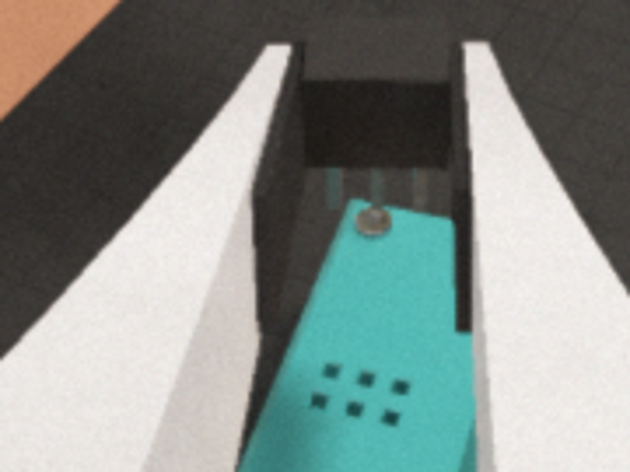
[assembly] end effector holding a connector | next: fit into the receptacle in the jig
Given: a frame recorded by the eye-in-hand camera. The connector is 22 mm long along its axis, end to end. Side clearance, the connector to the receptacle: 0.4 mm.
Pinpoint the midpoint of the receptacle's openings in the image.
[359, 393]
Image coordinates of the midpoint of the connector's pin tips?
[377, 191]
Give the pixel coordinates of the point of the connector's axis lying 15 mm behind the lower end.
[377, 97]
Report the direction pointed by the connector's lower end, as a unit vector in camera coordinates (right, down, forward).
[-0.01, 0.78, 0.63]
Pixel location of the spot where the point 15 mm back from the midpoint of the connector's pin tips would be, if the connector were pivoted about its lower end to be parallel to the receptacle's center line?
[373, 102]
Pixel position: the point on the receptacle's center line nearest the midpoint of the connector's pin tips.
[346, 199]
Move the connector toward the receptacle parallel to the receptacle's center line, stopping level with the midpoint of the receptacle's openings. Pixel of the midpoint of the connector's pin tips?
[386, 385]
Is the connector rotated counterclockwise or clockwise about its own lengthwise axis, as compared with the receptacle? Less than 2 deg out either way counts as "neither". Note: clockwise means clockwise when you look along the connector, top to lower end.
counterclockwise
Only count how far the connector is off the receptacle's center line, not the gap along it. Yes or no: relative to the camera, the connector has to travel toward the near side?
Yes
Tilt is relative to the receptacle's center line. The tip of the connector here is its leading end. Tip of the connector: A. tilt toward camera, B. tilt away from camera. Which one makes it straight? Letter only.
B
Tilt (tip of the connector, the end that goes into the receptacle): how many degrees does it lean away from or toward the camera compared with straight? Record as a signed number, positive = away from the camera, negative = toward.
-3.6°
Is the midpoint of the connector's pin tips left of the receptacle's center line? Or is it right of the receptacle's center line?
right
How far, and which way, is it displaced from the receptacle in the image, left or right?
3.7 mm right
